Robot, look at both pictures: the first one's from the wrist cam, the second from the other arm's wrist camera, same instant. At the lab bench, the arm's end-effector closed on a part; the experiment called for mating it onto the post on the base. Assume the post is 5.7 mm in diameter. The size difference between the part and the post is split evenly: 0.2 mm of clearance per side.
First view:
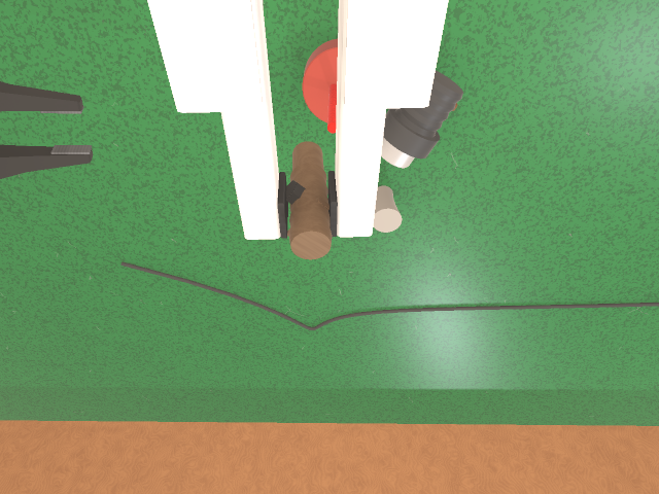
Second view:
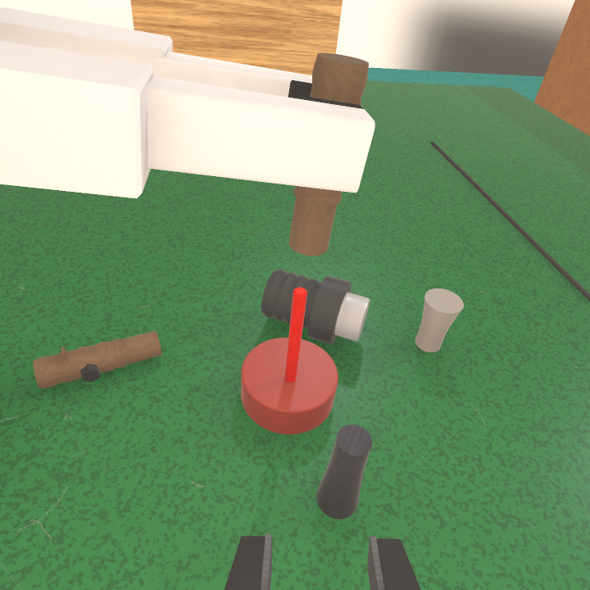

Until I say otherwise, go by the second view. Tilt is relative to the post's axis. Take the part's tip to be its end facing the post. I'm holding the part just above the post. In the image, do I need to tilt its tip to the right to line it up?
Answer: Yes

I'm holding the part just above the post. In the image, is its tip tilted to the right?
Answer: No

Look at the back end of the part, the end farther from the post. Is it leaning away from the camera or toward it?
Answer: Away

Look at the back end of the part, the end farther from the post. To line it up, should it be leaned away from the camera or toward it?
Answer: Toward it

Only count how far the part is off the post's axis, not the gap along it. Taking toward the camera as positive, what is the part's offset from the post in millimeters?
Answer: 11 mm
